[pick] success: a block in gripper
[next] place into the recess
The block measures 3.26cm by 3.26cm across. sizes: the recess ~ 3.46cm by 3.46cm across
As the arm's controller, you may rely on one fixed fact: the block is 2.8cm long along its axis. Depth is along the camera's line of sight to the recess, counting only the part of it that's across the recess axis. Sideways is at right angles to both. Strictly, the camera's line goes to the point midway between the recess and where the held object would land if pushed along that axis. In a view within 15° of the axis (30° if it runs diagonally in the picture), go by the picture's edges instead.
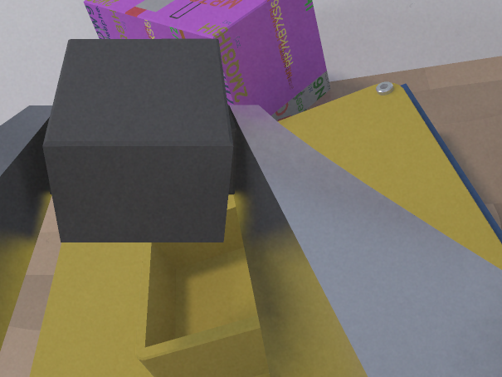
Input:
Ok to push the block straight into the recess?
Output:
No. Swing the block's tail end 21 degrees to the left and 19 degrees further from the camera, pivoting on its leading end. Move the block 1.4 mm to the right and 1.2 mm further from the camera. Then push it straight in.

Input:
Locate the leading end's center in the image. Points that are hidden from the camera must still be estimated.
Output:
(144, 182)

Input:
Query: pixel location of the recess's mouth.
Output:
(209, 266)

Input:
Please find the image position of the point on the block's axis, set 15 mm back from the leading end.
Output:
(142, 133)

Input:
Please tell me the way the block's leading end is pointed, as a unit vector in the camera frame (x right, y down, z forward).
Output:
[0.01, 0.79, 0.61]

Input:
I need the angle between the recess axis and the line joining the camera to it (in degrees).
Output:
45

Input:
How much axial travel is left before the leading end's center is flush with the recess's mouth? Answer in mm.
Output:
32.9 mm

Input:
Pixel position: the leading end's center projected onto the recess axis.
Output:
(147, 176)

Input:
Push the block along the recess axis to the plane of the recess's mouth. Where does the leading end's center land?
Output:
(206, 272)

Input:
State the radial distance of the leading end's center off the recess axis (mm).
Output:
1.8
